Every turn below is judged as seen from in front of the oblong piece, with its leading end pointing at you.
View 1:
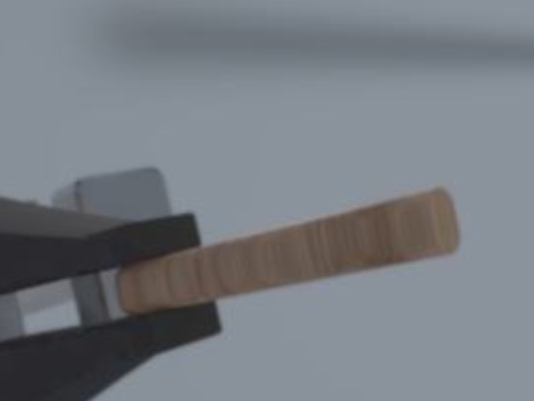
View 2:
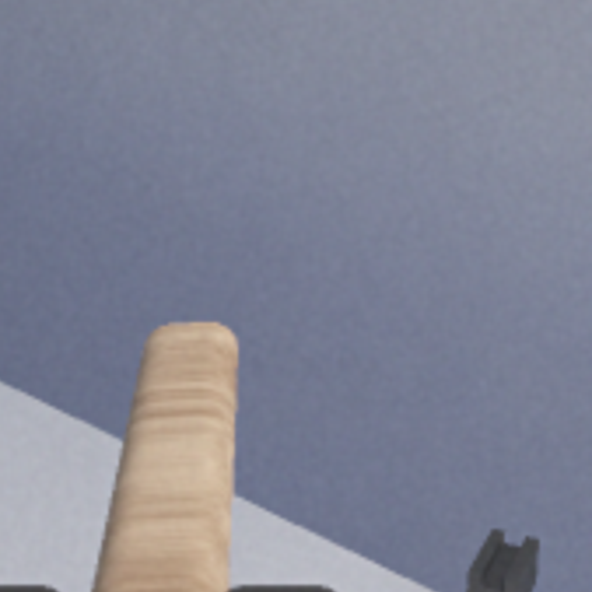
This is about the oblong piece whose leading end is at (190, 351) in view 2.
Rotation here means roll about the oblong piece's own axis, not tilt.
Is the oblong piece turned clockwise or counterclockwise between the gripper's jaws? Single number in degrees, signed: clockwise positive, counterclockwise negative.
4
